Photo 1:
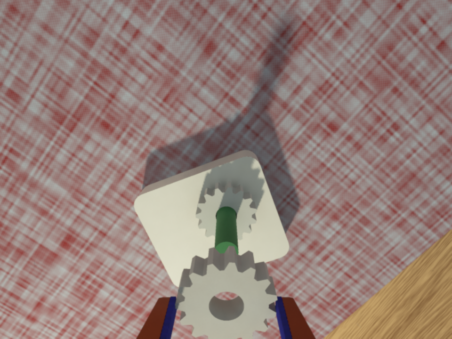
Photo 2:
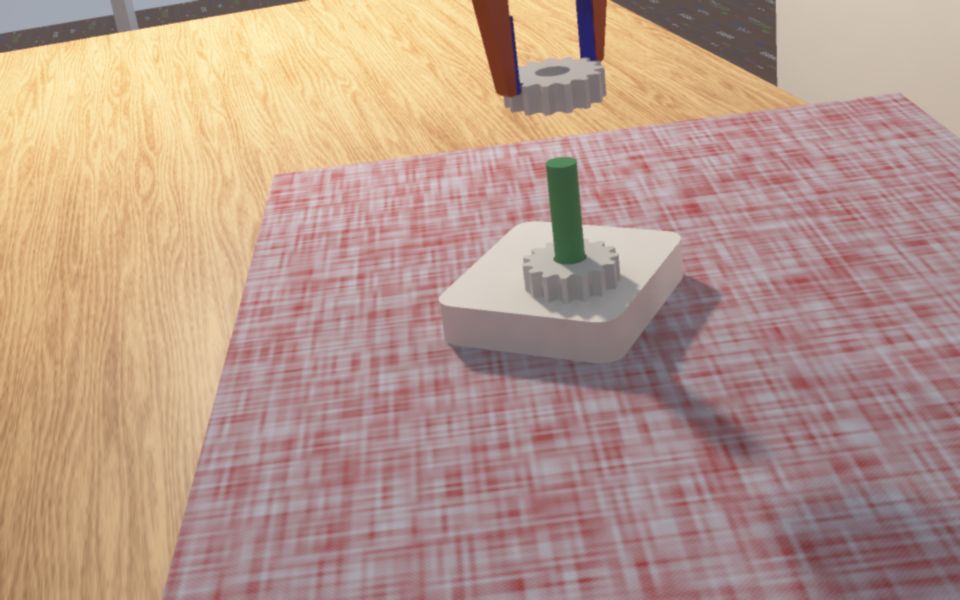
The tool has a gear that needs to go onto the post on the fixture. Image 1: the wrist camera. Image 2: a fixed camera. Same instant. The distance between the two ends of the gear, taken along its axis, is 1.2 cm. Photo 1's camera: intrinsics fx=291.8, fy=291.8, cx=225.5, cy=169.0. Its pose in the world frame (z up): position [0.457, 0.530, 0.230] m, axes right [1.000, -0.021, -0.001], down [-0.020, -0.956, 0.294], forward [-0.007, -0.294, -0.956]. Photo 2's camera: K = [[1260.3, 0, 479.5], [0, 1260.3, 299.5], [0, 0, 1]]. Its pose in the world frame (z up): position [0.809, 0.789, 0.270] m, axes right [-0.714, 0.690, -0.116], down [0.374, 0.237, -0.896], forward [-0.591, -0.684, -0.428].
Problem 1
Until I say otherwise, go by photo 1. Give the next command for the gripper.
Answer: It's lined up and straight, so guide it straight on.
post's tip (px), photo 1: x=226, y=252
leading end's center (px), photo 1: x=226, y=286
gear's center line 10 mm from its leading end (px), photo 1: x=226, y=303
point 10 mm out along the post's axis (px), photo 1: x=226, y=263
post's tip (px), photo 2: x=561, y=162
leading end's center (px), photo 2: x=555, y=99
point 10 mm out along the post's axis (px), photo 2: x=558, y=139
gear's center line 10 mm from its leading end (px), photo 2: x=552, y=75
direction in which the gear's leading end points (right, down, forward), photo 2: [0.12, 0.90, 0.43]
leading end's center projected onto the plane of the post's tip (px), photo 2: x=561, y=162
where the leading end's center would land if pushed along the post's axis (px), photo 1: x=226, y=252
